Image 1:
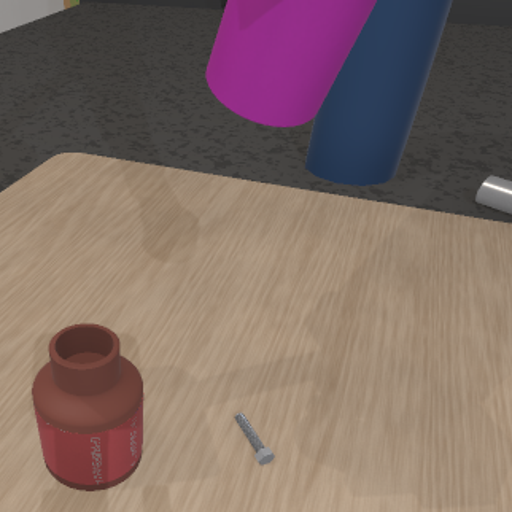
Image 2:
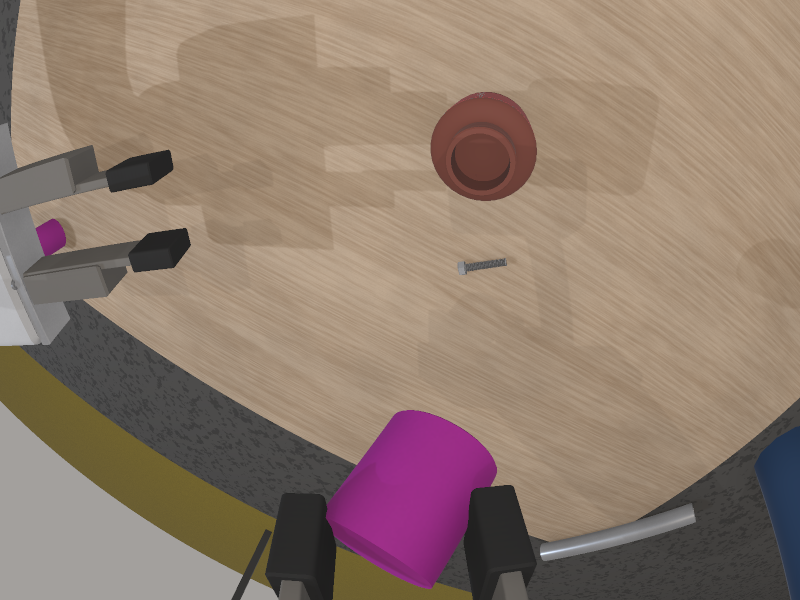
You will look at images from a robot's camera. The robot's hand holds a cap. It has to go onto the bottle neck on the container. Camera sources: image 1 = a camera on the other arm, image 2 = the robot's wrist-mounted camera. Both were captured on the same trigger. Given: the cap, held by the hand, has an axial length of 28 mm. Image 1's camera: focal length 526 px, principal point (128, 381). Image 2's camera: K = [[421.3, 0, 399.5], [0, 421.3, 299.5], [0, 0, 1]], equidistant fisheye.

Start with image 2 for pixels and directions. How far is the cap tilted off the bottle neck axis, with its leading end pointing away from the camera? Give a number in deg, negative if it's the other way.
-12.1

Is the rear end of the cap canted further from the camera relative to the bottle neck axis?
Yes

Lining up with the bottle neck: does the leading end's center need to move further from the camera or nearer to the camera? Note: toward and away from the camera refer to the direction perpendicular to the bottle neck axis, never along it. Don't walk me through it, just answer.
Nearer

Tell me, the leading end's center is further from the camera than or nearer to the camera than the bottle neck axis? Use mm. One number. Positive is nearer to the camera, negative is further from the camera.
-44.0

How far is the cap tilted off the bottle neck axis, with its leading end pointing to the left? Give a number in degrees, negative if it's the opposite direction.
-17.4

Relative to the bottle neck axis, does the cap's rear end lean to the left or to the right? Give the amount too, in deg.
Left, 17.4 deg
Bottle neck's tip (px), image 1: (84, 344)
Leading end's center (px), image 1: (262, 88)
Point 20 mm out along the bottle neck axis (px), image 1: (79, 290)
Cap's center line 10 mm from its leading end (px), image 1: (281, 41)
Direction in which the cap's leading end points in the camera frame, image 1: [-0.17, 0.46, 0.87]
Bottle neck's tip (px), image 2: (480, 162)
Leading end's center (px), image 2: (442, 448)
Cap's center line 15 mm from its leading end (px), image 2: (407, 503)
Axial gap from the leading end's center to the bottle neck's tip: 71.7 mm
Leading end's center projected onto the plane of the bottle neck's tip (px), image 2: (473, 286)
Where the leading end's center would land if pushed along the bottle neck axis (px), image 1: (224, 339)

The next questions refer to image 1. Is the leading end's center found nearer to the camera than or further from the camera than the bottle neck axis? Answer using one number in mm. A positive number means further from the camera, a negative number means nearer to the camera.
4.4

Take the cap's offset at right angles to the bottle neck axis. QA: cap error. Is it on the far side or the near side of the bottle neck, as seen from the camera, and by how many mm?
Far side, 4.4 mm
